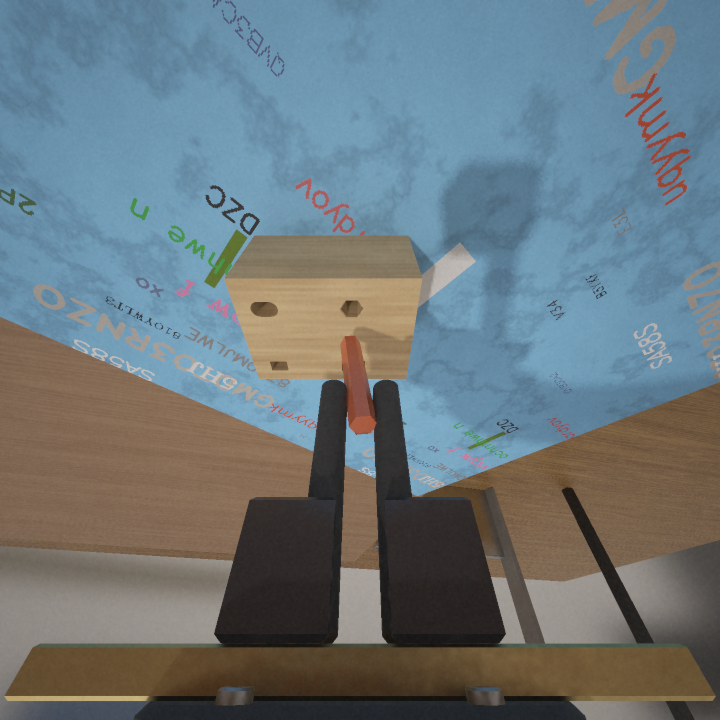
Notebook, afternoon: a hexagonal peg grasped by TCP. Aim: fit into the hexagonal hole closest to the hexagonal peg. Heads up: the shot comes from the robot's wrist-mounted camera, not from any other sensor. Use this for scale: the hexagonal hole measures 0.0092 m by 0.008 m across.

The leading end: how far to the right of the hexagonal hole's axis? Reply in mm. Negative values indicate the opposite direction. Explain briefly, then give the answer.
Leading end at [350, 343], hexagonal hole at [351, 309]
Gap along the axis ≈ 12.2 mm
Pushed straight in, it lands at [350, 325]
Its miss has a component of 0.5 px left
Scale that way ≈ 2.38 px/mm
Offset = 0.5 / 2.38 = 0.2 mm
Answer: -0.2
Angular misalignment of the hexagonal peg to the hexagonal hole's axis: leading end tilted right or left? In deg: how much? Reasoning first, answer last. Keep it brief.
Leading end at [350, 343]
30 mm back along its center line: [357, 391]
If it were straight, that would be at [347, 402]
The difference has a component of 9.4 px right
At about 3.13 px/mm, that's 9.4 / 3.13 = 3.0 mm
Its rear end leans asin(3.0 / 30) = 6° that way, so its leading end points left
Answer: Left, 6 degrees
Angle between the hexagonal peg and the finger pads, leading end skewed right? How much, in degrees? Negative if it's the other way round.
-6
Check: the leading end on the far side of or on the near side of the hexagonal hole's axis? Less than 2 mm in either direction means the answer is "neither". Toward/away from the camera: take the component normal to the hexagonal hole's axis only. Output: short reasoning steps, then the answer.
Leading end at [350, 343], hexagonal hole at [351, 309]
Gap along the axis ≈ 12.2 mm
Pushed straight in, it lands at [350, 325]
Its miss has a component of 15.6 px to the far side
Scale that way ≈ 1.96 px/mm
Offset = 15.6 / 1.96 = 8.0 mm
Answer: Far side
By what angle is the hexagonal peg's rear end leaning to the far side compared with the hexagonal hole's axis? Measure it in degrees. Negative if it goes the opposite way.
-10
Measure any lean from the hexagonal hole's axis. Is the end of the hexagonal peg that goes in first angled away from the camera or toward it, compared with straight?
away
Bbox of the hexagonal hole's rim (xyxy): [341, 301, 362, 317]
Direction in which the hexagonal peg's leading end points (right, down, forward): [-0.11, -0.55, 0.83]
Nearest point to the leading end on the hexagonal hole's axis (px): [351, 327]
